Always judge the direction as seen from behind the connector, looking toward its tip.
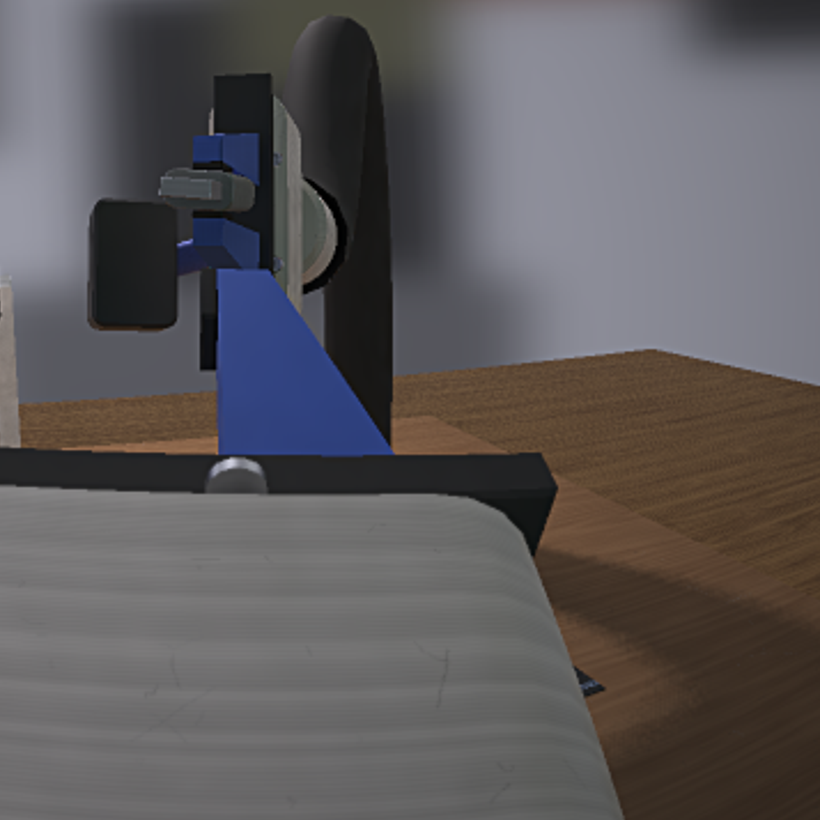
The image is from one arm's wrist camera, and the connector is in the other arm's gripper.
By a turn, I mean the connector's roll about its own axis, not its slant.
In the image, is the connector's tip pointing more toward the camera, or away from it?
Toward

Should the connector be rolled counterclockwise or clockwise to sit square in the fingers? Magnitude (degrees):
Clockwise, 6 degrees
